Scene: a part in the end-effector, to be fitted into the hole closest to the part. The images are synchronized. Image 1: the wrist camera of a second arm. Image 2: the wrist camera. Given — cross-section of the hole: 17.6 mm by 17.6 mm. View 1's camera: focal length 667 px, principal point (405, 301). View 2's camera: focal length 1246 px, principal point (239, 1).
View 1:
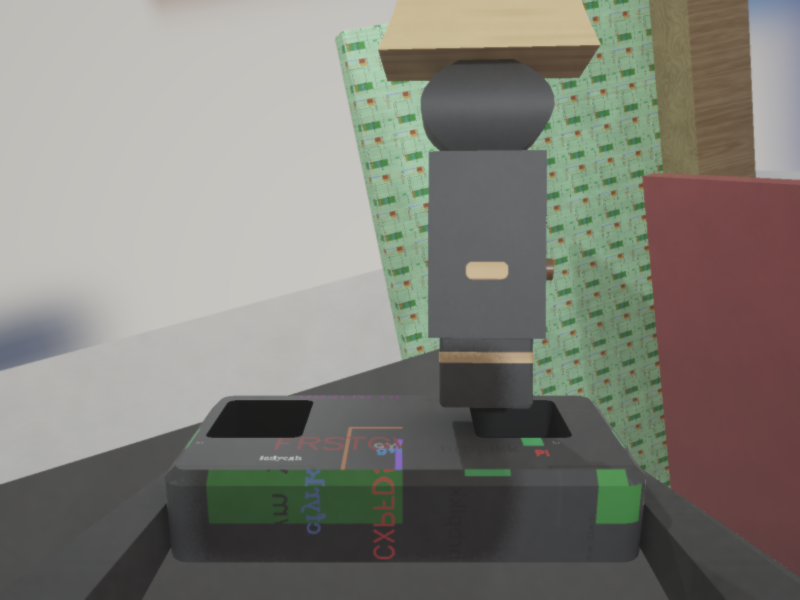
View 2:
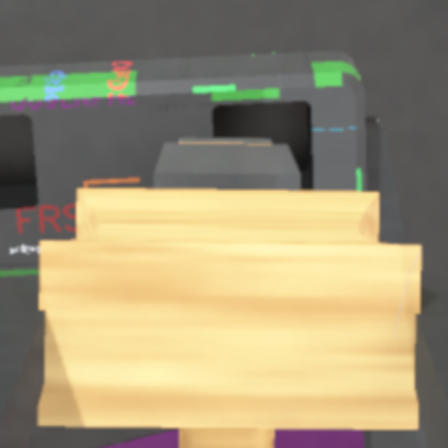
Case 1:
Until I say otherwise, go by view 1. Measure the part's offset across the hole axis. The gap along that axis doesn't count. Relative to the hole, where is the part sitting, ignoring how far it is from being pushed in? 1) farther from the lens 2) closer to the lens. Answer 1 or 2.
2
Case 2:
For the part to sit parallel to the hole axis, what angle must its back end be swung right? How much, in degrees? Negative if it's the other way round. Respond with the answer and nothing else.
1.8
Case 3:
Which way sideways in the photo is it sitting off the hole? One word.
left
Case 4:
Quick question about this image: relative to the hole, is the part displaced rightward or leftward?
It's displaced leftward.
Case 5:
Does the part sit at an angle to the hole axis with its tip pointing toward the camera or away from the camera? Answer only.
Toward
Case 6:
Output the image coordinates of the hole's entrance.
(517, 417)
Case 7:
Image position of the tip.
(483, 400)
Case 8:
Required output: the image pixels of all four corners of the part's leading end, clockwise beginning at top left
(442, 392), (520, 393), (530, 408), (441, 407)
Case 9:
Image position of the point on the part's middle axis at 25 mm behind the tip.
(484, 265)
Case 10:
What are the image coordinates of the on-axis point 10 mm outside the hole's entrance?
(519, 368)
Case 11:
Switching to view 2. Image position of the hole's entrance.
(263, 150)
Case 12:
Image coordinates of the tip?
(224, 184)
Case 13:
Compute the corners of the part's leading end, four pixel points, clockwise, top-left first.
(181, 139), (269, 140), (268, 228), (179, 227)
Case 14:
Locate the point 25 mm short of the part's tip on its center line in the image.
(225, 210)
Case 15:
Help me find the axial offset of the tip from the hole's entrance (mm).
5.3
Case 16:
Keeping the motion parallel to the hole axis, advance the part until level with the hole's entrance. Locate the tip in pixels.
(224, 173)
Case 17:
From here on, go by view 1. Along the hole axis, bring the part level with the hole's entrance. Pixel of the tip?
(482, 426)
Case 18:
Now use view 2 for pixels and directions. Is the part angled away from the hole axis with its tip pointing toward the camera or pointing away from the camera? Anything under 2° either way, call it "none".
Away
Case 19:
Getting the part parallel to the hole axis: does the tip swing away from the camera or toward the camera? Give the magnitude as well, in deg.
12.4° toward
